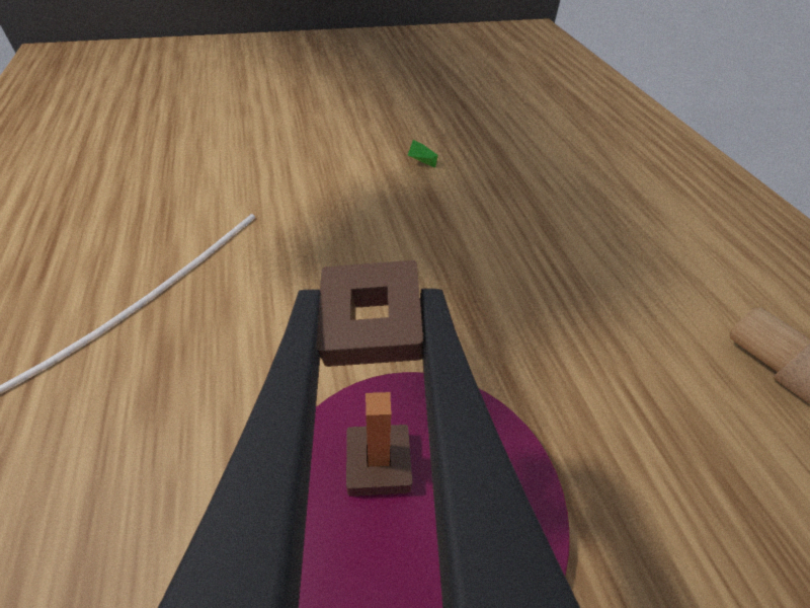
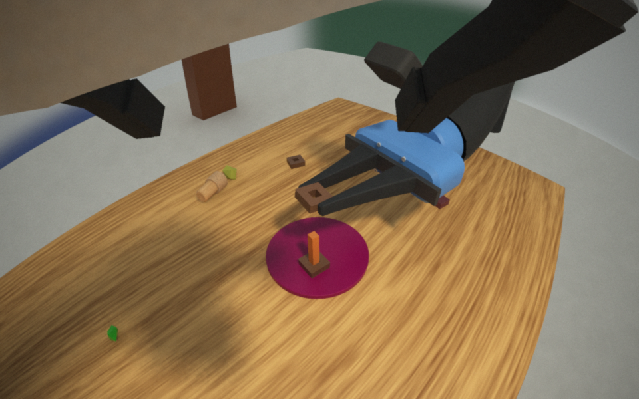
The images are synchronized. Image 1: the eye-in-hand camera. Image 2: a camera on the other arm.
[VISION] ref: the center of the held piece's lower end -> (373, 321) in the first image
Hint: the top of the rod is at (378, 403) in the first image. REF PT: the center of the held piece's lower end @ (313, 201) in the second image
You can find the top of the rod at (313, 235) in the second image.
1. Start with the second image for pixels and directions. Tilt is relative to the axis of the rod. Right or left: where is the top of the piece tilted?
right

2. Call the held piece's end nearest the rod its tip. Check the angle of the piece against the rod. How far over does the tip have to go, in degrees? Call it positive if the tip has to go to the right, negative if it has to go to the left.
+9.4°

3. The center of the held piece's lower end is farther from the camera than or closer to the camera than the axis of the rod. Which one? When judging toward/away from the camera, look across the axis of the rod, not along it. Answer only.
closer

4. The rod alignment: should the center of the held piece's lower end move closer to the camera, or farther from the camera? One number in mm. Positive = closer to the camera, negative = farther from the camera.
-0.7

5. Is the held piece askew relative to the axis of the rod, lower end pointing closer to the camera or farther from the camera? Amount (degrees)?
farther, 1.1°

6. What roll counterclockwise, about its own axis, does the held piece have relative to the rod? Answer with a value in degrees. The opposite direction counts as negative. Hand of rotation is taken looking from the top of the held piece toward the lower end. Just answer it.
-1.3

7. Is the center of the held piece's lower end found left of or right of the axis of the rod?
right
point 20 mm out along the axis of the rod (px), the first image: (378, 369)
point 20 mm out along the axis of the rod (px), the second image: (312, 220)
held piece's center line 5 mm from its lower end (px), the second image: (314, 196)
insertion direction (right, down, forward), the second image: [0.01, 0.78, 0.63]
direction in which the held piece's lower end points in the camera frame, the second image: [-0.16, 0.76, 0.63]
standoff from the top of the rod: 42.9 mm
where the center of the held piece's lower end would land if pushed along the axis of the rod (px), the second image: (314, 235)
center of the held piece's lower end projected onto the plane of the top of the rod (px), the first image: (374, 405)
